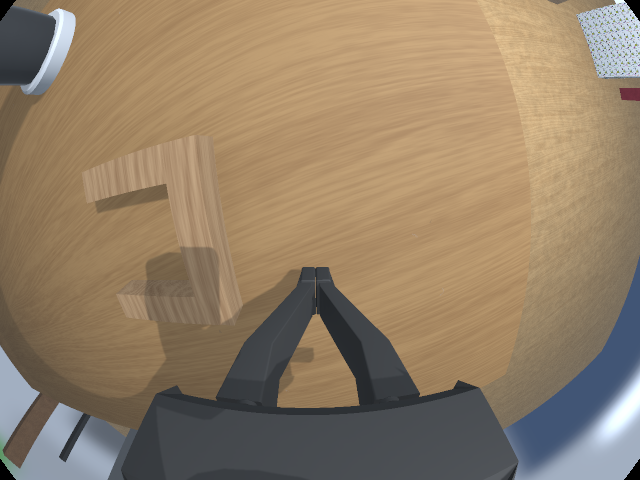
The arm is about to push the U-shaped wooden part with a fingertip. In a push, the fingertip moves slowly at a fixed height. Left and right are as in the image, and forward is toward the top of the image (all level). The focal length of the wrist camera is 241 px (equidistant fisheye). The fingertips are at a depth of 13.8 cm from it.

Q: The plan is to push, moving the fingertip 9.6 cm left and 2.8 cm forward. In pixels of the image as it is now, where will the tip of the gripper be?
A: (159, 240)

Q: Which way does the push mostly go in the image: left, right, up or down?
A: left

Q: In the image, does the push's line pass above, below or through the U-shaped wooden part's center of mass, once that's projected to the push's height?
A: Through it

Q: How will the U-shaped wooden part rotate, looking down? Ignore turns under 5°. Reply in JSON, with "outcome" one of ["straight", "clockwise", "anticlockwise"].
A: {"outcome": "straight"}
